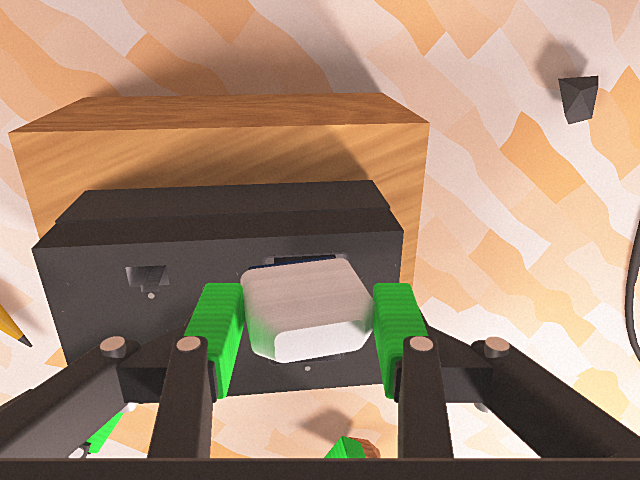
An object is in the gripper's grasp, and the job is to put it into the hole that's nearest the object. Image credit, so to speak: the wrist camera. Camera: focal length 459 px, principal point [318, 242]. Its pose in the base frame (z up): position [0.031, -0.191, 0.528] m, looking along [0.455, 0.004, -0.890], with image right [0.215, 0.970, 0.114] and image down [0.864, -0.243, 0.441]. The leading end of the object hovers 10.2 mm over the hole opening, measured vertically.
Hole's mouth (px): [306, 267]
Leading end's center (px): [292, 271]
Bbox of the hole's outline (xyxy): [264, 253, 346, 280]
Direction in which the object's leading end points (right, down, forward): [-0.26, -0.44, 0.86]
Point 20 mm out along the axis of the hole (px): [312, 302]
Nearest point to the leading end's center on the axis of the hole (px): [309, 284]
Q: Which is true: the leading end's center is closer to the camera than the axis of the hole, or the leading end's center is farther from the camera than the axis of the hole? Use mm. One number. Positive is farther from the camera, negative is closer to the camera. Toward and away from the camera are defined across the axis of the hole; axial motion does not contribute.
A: -5.0
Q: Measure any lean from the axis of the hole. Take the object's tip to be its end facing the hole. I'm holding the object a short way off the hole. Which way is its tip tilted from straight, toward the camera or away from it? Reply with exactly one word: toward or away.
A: toward
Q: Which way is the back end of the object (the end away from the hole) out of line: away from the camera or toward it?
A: Away from the camera
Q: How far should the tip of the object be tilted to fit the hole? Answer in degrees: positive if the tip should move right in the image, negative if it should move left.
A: +8°
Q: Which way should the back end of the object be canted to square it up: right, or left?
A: It should be canted left.
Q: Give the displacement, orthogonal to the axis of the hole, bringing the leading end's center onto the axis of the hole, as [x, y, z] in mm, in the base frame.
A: [5.4, 3.9, 0.0]
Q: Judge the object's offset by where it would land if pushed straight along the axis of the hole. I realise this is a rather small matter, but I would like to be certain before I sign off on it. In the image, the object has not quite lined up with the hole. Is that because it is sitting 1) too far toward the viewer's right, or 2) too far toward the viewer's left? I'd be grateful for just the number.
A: 2
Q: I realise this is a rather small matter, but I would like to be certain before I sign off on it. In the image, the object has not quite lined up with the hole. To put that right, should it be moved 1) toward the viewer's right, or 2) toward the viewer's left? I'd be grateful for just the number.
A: 1
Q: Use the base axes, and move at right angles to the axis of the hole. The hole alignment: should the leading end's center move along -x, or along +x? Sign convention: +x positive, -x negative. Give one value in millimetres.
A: 5.4
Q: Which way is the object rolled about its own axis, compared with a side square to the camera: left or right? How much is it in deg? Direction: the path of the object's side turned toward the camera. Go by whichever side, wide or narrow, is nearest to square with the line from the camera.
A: Right, 18 degrees
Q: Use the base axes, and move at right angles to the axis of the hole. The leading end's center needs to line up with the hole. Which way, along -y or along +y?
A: +y
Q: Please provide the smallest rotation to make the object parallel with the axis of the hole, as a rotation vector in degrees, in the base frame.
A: [8, -3, 0]
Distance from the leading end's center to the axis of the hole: 6.7 mm
